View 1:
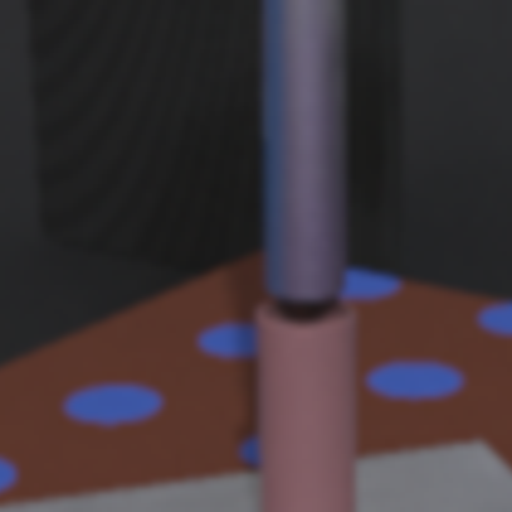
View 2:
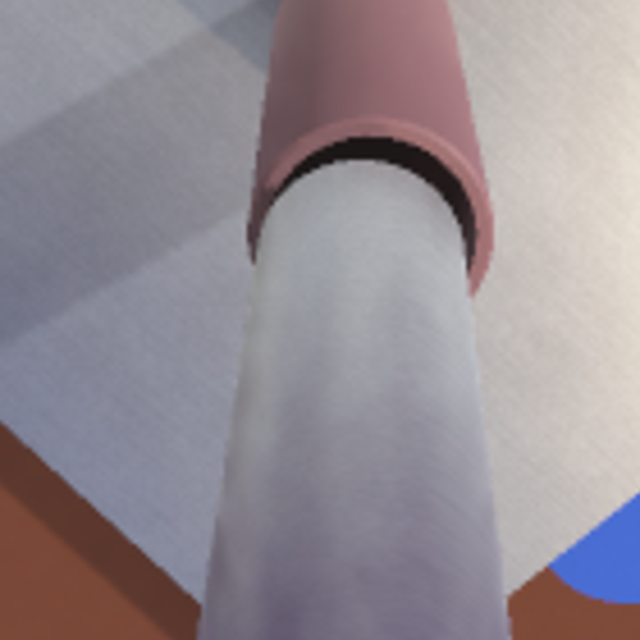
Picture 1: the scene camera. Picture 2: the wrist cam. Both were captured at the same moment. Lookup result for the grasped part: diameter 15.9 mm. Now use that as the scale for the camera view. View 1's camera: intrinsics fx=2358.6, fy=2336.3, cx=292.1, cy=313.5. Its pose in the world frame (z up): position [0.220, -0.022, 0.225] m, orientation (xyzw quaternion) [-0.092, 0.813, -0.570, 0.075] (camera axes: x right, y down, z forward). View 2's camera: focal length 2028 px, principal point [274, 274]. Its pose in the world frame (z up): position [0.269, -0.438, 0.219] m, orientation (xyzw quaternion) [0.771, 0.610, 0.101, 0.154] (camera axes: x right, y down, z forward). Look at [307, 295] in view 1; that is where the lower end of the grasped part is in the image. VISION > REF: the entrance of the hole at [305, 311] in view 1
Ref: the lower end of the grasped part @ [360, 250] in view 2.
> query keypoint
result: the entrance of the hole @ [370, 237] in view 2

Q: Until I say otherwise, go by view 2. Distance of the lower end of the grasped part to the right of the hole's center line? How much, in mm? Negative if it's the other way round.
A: -0.8

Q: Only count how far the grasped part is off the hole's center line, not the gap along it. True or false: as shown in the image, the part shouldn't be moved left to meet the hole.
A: True
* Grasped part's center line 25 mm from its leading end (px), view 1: [306, 174]
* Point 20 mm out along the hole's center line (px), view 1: [303, 215]
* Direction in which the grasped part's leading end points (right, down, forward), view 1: [0.01, 0.94, 0.33]
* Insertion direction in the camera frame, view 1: [0.02, 0.94, 0.34]
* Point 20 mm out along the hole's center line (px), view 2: [374, 335]
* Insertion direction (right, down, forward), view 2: [0.03, -0.36, 0.93]
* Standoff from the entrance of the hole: 3.0 mm
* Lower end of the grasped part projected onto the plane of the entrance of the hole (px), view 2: [360, 236]
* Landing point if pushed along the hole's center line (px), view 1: [307, 309]
